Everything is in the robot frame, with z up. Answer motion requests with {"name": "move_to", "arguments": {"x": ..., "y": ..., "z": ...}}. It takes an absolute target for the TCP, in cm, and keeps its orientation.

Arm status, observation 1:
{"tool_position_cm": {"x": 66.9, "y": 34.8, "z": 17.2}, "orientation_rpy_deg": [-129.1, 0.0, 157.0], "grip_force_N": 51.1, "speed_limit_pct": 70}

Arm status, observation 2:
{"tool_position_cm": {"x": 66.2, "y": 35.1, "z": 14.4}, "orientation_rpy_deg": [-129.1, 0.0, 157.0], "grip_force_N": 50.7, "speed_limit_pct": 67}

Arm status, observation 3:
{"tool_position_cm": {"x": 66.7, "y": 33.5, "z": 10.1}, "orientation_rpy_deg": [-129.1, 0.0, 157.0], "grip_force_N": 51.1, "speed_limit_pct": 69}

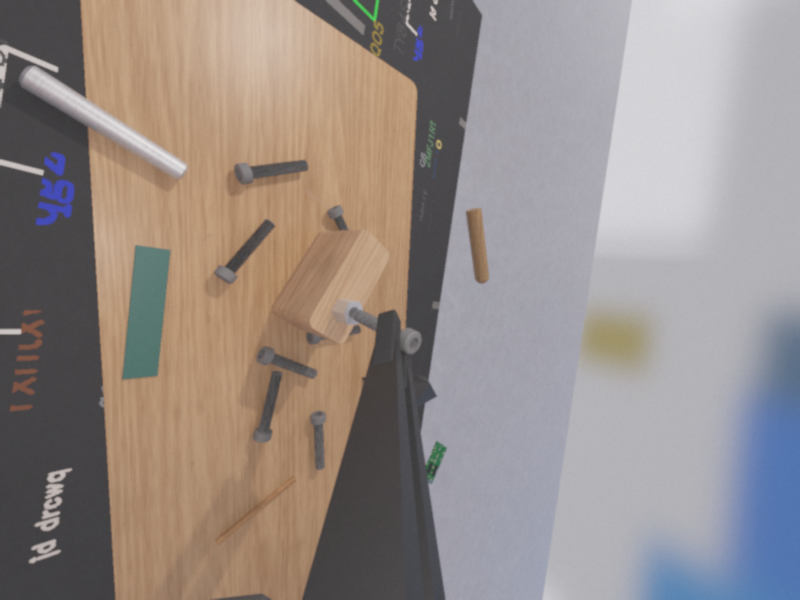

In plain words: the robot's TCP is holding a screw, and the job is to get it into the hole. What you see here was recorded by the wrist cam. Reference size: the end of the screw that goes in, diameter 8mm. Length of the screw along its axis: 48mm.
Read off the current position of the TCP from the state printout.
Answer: {"x": 66.7, "y": 33.5, "z": 10.1}
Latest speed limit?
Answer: 69%
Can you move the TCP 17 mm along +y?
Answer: {"name": "move_to", "arguments": {"x": 66.7, "y": 35.2, "z": 10.1}}
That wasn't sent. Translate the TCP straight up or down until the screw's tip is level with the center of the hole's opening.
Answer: {"name": "move_to", "arguments": {"x": 66.7, "y": 33.5, "z": 9.7}}
